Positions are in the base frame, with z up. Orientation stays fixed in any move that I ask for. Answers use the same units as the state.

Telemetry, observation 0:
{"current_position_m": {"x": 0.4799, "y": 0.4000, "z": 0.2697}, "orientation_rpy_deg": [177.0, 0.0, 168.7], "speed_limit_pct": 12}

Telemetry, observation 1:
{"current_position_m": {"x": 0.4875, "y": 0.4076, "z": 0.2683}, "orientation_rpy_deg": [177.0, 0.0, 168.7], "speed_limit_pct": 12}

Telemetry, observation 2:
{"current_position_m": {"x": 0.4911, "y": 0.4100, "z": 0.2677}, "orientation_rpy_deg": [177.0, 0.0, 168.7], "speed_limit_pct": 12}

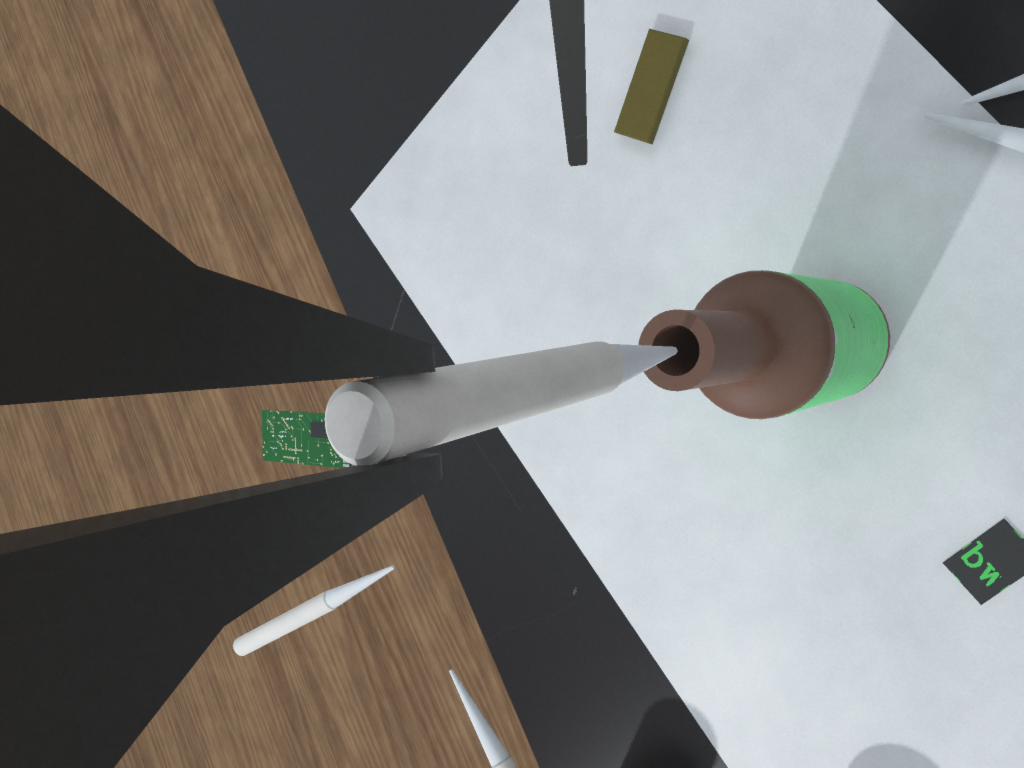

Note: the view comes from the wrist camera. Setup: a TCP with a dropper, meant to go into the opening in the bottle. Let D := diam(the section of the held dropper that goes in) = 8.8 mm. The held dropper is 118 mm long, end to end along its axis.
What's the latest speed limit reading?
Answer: 12%
